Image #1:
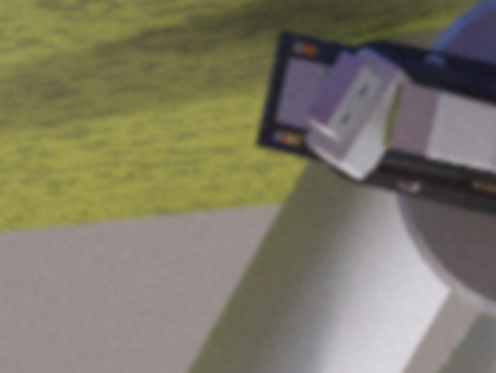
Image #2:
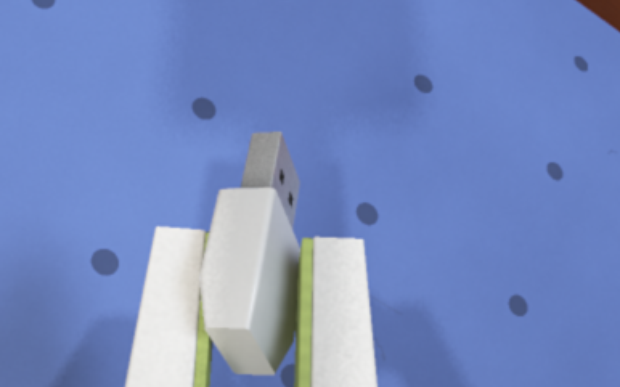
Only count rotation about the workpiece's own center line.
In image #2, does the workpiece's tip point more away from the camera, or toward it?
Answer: Away
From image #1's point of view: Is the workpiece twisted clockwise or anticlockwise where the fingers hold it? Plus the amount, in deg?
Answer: Clockwise, 17°
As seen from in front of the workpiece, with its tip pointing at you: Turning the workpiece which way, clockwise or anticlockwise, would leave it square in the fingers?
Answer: Anticlockwise
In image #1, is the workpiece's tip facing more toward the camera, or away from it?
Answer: Toward
